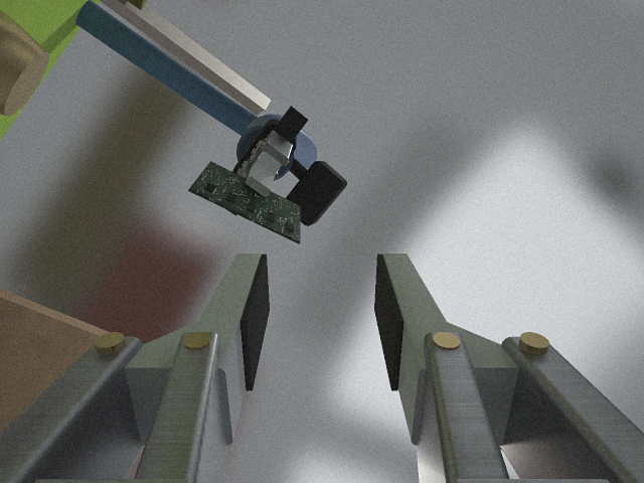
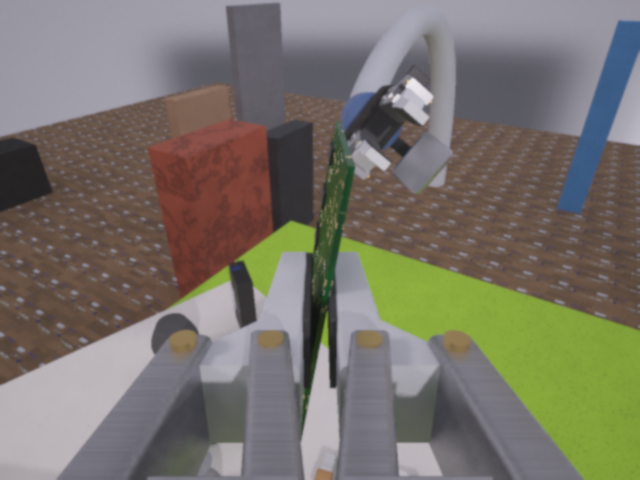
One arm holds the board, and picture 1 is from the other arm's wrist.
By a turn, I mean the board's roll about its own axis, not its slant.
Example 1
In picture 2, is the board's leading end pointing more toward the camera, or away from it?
away
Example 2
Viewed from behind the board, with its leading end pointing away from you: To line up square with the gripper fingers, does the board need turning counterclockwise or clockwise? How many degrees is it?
counterclockwise, 9.2 deg
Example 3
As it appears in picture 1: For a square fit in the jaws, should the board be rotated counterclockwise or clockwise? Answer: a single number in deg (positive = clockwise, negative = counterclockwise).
9.2
